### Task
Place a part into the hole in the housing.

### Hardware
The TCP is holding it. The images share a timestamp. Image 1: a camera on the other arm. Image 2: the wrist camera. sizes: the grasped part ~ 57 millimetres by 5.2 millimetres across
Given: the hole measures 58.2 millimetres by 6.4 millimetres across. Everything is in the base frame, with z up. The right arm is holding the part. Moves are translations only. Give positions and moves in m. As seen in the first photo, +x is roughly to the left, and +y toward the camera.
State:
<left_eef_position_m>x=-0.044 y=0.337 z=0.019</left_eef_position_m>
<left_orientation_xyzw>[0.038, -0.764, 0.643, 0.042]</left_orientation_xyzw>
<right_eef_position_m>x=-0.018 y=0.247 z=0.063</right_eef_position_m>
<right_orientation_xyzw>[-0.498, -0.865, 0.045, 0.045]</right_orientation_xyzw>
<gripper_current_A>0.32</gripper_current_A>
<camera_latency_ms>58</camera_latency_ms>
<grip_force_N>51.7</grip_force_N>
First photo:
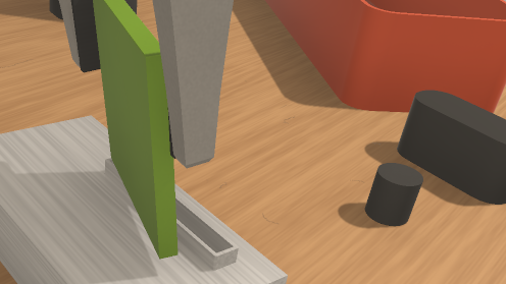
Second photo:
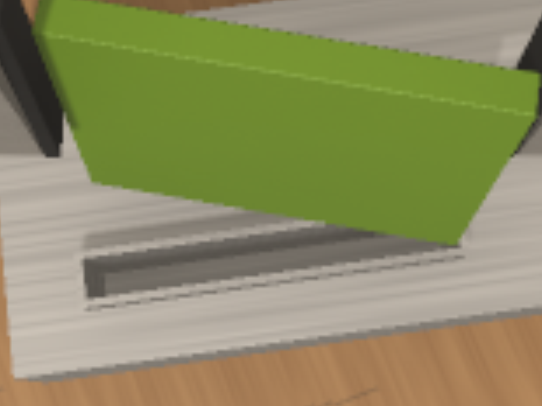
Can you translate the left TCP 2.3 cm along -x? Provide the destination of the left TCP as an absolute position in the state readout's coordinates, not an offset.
x=-0.067 y=0.337 z=0.019
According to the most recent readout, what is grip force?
51.7 N
